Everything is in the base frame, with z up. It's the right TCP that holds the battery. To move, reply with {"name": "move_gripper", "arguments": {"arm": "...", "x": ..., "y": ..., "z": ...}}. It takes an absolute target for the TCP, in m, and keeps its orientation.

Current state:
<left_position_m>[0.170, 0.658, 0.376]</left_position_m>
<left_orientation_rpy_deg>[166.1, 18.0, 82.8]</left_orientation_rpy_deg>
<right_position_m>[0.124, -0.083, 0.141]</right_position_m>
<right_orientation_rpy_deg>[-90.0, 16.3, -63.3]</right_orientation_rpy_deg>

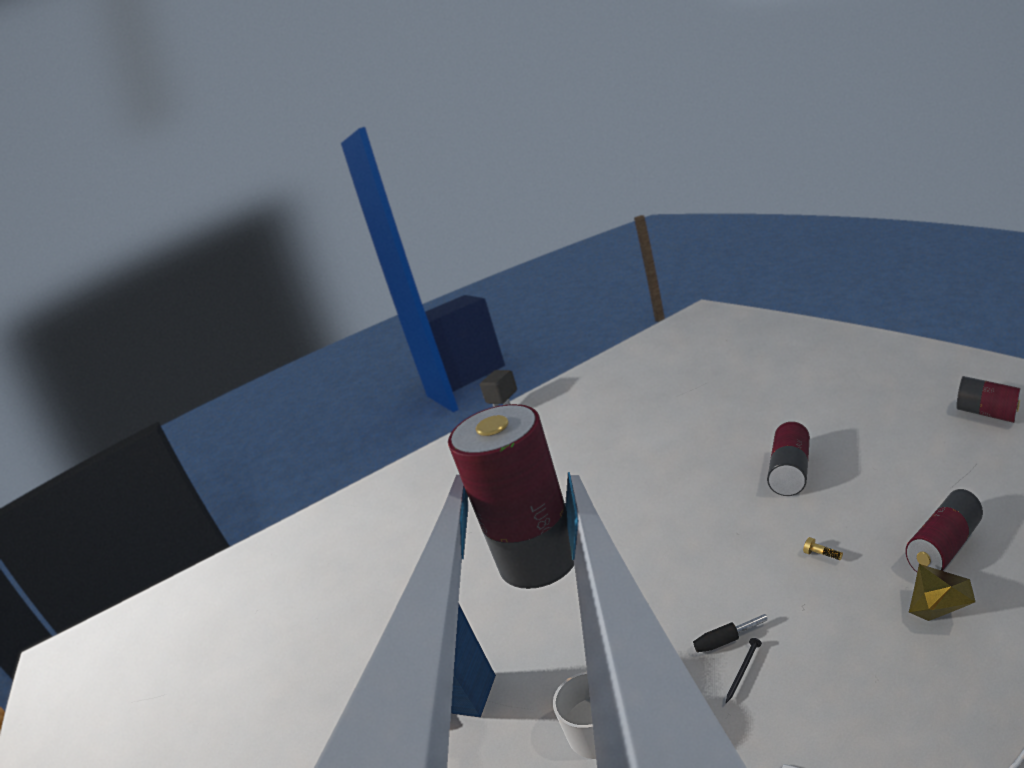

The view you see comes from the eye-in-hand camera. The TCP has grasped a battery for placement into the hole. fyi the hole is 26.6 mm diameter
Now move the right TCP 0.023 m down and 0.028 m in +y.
{"name": "move_gripper", "arguments": {"arm": "right", "x": 0.124, "y": -0.055, "z": 0.118}}
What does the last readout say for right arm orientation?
[-90.0, 16.3, -63.3]
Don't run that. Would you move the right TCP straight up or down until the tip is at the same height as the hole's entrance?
{"name": "move_gripper", "arguments": {"arm": "right", "x": 0.124, "y": -0.083, "z": 0.056}}
